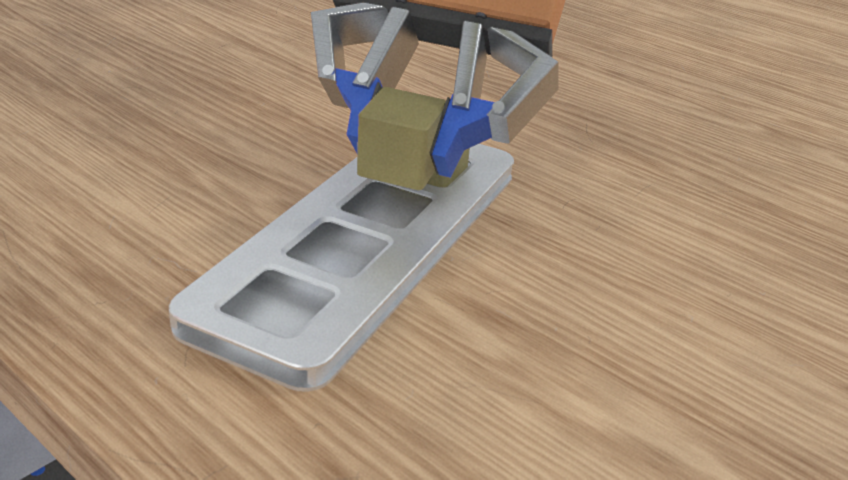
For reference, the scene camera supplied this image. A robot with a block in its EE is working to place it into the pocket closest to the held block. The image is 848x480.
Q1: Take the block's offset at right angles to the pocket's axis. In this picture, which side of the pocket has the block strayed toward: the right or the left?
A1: It has strayed toward the right.

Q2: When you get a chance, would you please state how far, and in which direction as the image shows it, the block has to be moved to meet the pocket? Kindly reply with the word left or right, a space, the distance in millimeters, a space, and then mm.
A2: left 4.4 mm

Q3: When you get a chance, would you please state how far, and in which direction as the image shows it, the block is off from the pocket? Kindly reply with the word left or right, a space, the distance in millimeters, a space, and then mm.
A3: right 4.4 mm

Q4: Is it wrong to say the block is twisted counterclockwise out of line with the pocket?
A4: No

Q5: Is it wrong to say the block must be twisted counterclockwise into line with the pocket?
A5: Yes

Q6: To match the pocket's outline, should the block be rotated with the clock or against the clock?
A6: with

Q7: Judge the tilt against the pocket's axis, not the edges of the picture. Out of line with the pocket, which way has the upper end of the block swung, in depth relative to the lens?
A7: Toward the lens
